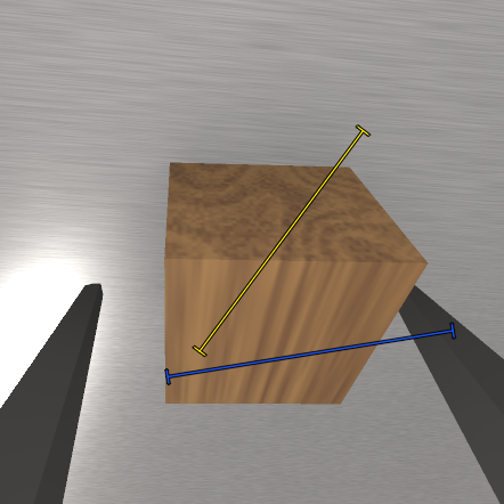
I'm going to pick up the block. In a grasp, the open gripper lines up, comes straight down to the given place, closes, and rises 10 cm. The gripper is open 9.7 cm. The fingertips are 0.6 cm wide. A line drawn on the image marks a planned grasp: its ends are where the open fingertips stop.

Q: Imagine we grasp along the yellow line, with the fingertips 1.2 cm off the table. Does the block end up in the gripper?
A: Yes
